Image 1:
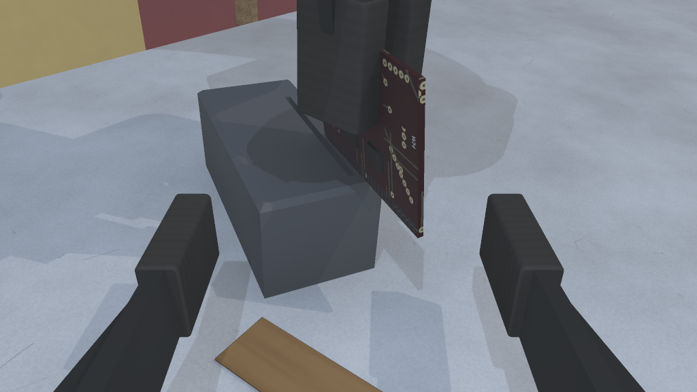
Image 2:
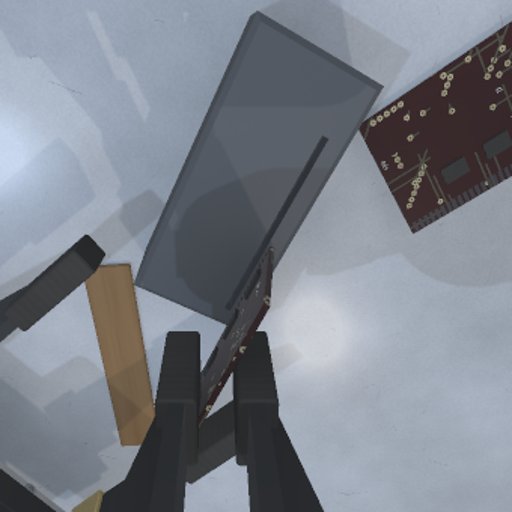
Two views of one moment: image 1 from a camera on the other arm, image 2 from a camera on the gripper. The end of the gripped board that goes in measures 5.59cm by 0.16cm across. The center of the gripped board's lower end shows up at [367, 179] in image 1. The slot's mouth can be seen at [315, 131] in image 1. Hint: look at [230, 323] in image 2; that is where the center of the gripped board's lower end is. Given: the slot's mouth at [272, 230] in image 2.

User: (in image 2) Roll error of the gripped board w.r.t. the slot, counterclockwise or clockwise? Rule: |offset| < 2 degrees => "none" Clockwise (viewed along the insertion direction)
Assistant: none

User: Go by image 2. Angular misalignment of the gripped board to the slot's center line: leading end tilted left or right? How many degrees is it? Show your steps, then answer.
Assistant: Leading end at [230, 323]
30 mm back along its center line: [218, 373]
If it were straight, that would be at [233, 379]
The difference has a component of 13.0 px left
At about 3.8 px/mm, that's 13.0 / 3.8 = 3.4 mm
Its tail end leans asin(3.4 / 30) = 7° that way, so its leading end points right
Answer: Right, 7 degrees

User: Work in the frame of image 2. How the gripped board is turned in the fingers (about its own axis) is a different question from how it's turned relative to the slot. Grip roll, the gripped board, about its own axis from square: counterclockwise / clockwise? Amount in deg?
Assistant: Clockwise, 25 degrees

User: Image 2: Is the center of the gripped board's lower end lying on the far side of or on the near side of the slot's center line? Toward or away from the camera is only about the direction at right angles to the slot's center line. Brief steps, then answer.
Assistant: Image 2: leading end at [230, 323], slot at [272, 230]
Image 1: leading end at [367, 179], slot at [315, 131]
Let g be the gap along the axis, d the offset away from image 2's camera, and s the offset to the right in image 2
s ≈ -16.1 mm
In image 2 it looks 23.5 mm out along the axis: 0.34 g + 0.93 d + 0.15 s = 23.5
In image 1 it looks -13.2 mm out along the axis: 0.88 g - 0.25 d + 0.4 s = -13.2
Solving: g = 0.2 mm, d = 27.8 mm
Answer: Far side
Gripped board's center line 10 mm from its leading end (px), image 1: [365, 150]
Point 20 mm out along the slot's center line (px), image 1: [316, 73]
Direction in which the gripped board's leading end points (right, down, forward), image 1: [0.07, 0.78, 0.62]
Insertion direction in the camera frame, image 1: [-0.05, 0.82, 0.57]
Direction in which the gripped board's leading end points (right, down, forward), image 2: [0.12, -0.45, 0.89]
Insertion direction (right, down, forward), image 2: [0.00, -0.50, 0.86]
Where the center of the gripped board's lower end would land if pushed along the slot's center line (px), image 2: [230, 323]
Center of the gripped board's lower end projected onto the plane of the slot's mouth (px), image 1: [367, 180]

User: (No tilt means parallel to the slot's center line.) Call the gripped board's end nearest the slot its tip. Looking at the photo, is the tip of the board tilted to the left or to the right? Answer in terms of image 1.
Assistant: To the right.

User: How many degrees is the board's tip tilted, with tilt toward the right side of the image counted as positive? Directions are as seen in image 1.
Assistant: 7°

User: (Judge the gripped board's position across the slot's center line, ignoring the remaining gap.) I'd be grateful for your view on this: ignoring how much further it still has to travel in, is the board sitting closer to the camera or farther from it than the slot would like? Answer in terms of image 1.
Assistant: closer

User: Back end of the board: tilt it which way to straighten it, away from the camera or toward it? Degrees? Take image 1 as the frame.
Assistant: Away from the camera, 3°

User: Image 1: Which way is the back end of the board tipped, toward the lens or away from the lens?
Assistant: Toward the lens
